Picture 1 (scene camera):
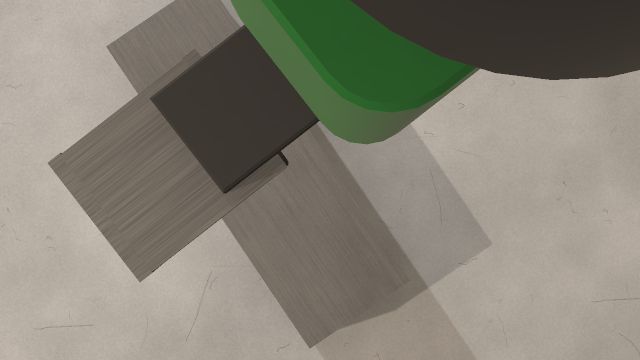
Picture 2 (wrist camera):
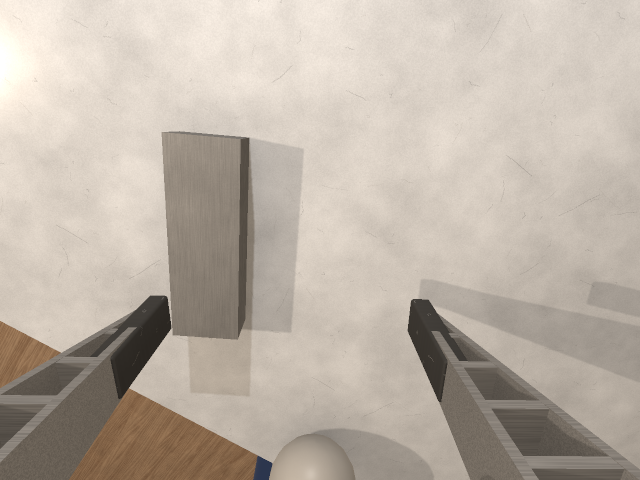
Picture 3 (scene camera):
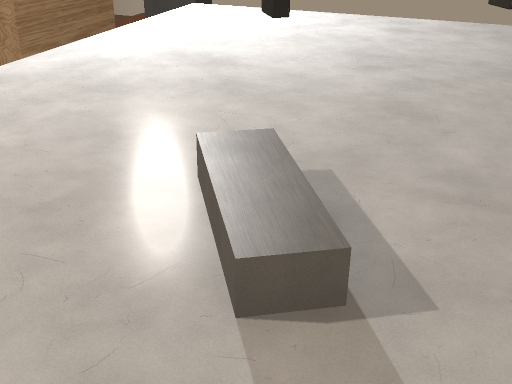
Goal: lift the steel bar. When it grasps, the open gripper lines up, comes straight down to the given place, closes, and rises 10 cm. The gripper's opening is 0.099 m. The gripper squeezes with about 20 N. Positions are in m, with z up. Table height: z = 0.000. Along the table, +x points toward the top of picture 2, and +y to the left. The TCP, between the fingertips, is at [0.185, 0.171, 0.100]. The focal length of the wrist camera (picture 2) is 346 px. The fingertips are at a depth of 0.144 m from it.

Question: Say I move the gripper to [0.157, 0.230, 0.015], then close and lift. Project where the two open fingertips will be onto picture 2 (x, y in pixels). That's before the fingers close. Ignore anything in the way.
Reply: [138, 285] and [286, 287]

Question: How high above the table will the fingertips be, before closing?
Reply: 0.015 m

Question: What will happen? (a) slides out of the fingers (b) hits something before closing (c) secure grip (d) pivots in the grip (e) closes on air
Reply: d

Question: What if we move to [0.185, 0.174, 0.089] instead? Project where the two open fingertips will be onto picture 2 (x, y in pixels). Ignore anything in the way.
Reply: [172, 300] and [396, 303]

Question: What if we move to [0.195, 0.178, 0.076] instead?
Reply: [173, 267] and [384, 270]

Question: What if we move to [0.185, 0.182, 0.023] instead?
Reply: [202, 249] and [361, 251]

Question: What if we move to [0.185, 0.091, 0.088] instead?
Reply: [361, 298] and [580, 301]
